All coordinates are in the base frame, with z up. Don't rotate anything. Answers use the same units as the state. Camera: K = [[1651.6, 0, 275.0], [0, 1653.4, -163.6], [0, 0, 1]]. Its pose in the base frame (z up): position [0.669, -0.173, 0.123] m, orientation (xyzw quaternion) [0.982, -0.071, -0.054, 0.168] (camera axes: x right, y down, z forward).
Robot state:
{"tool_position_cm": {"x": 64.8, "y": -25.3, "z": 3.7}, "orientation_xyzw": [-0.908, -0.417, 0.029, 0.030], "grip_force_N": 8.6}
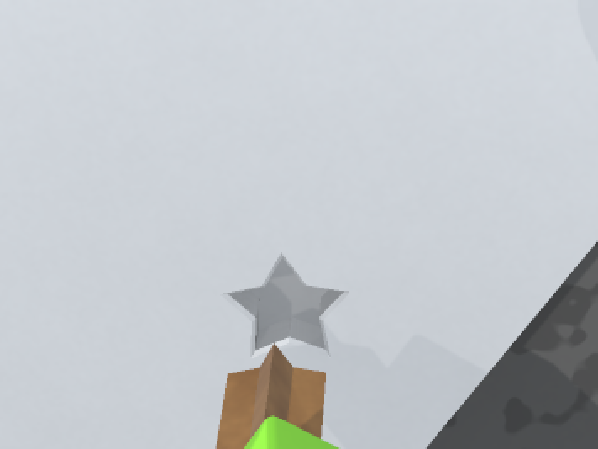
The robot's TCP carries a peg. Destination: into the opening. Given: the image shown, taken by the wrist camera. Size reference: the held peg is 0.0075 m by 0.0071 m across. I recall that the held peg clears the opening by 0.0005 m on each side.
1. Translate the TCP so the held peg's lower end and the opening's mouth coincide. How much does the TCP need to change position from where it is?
{"x": 0.0, "y": 0.0, "z": -0.9}
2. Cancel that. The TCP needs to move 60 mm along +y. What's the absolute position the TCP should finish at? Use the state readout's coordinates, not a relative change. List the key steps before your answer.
Now at {"x": 64.8, "y": -25.3, "z": 3.7}
Move by {"x": 0.0, "y": 6.0, "z": 0.0}
x: 64.8 + 0.0 = 64.8
y: -25.3 + 6.0 = -19.3
z: 3.7 + 0.0 = 3.7
So: {"x": 64.8, "y": -19.3, "z": 3.7}
